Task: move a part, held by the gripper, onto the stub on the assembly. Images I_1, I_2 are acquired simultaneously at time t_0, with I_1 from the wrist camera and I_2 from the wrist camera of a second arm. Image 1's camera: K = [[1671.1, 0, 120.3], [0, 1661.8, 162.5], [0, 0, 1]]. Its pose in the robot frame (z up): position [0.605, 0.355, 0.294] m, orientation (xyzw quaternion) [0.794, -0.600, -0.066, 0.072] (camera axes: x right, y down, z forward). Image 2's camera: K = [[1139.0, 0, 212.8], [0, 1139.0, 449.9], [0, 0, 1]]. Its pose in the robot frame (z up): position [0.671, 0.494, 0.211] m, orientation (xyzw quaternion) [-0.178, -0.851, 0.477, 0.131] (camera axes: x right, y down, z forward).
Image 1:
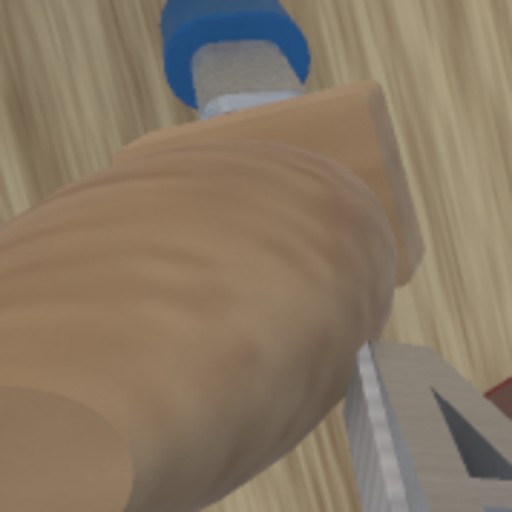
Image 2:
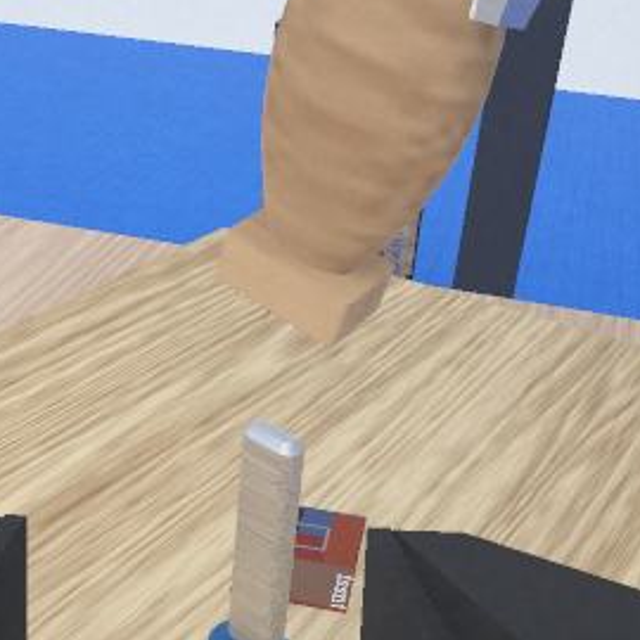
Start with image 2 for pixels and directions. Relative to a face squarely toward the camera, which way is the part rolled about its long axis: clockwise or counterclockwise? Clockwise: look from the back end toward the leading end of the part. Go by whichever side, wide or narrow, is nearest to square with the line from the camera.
Clockwise
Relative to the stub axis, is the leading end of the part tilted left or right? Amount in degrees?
12.1° left
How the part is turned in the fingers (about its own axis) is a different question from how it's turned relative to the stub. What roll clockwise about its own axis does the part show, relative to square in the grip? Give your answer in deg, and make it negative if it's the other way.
-21.2
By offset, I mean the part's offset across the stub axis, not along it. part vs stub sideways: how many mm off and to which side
2 mm, right
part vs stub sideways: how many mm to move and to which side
2 mm, left
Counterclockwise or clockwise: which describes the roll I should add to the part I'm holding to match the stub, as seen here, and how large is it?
Clockwise, 12.5°.
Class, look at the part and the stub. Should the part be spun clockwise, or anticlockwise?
clockwise
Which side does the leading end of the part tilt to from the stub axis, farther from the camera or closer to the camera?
Farther
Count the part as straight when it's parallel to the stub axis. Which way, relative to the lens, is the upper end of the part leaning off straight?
Toward the lens
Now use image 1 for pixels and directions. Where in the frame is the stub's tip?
(260, 123)
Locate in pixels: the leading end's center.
(280, 195)
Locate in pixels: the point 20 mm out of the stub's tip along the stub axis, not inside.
(273, 156)
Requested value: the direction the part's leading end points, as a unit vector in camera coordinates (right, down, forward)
[0.30, -0.19, 0.94]
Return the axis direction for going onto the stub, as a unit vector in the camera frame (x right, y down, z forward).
[0.02, -0.19, 0.98]
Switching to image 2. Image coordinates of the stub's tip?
(274, 431)
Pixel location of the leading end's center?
(296, 292)
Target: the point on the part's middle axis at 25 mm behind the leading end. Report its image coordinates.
(341, 169)
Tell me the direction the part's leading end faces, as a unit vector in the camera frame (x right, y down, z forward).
[-0.24, 0.71, 0.66]
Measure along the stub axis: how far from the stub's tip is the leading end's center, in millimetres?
27 mm
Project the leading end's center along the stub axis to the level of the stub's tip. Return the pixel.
(283, 427)
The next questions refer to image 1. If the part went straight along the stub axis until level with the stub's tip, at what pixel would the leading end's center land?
(261, 145)
